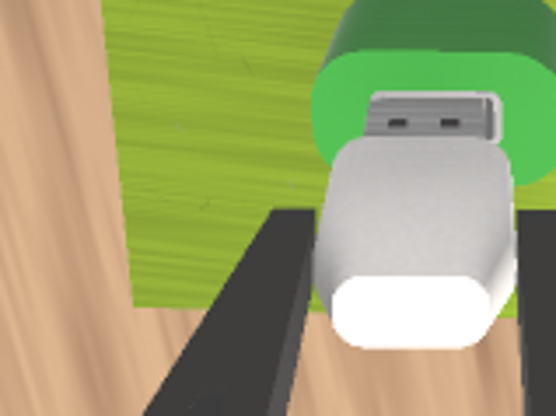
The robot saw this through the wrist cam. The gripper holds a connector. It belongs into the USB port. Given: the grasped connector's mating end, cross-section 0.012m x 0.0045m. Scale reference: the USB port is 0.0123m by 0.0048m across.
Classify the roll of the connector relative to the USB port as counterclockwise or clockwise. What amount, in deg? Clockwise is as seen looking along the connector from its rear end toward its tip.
Clockwise, 2°
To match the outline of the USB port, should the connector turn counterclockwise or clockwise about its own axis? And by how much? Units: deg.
Counterclockwise, 2°
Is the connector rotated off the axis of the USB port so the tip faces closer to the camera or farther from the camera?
Farther
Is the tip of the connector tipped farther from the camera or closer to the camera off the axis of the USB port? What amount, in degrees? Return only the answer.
Farther, 5°
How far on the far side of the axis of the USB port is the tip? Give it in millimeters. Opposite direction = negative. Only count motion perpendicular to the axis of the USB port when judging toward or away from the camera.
0
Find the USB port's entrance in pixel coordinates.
[436, 118]
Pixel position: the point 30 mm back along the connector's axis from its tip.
[413, 285]
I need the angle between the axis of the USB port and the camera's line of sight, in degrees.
31°
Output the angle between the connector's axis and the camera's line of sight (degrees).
26°
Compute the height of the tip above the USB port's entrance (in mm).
1 mm
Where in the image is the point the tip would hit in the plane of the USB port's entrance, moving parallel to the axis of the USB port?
[427, 114]
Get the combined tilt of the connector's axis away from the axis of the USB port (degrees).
6°
